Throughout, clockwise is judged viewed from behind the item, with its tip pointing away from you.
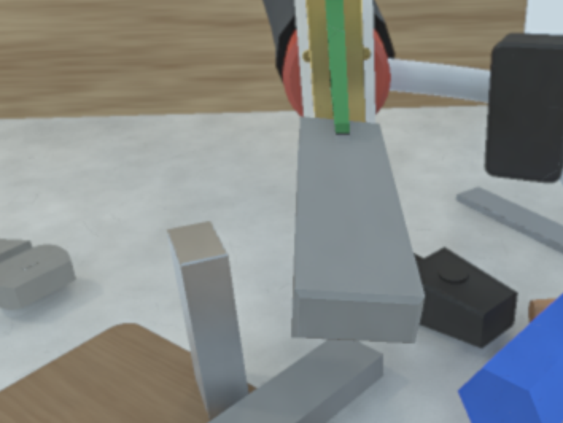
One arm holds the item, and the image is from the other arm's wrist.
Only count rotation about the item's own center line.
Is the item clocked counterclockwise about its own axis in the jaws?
yes
